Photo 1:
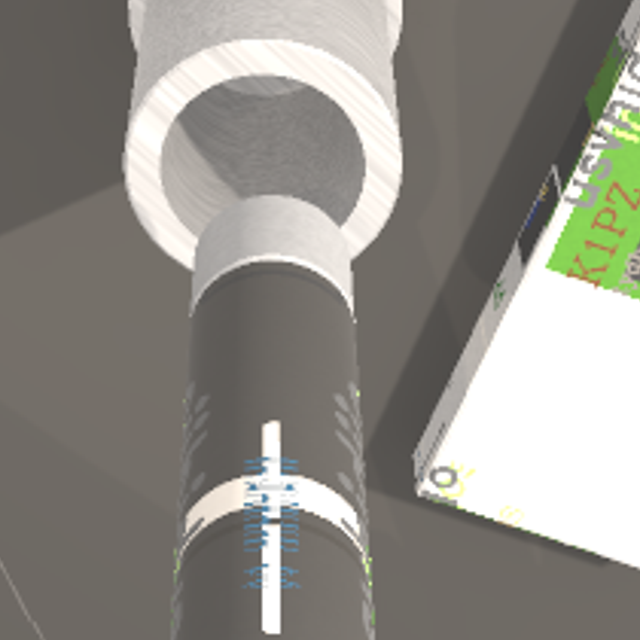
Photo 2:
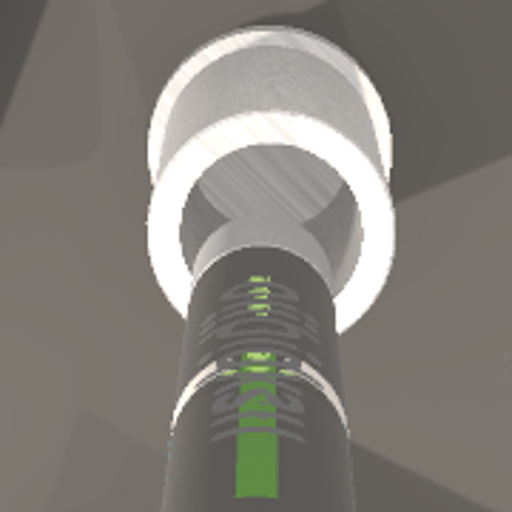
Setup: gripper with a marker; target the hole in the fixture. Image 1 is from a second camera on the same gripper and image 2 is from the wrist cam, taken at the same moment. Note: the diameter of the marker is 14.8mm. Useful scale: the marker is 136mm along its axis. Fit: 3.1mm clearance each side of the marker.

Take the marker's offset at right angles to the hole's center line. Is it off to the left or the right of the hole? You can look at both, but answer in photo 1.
right
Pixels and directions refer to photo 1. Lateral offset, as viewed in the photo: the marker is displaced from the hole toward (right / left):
Right
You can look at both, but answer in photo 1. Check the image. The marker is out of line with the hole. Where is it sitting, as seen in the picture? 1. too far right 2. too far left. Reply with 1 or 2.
1
